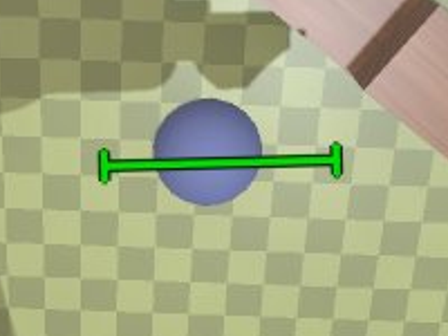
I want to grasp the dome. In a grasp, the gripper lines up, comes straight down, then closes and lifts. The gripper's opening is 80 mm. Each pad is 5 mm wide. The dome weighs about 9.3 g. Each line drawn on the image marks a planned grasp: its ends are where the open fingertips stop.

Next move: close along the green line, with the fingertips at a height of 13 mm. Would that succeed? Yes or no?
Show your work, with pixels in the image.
Open fingertips: (104, 166) and (336, 159)
Way in: clear.
The fingers overlap it by 6 mm from their tips.
They meet a corner or a slope.
That's too steep for friction to hold.
Answer: No
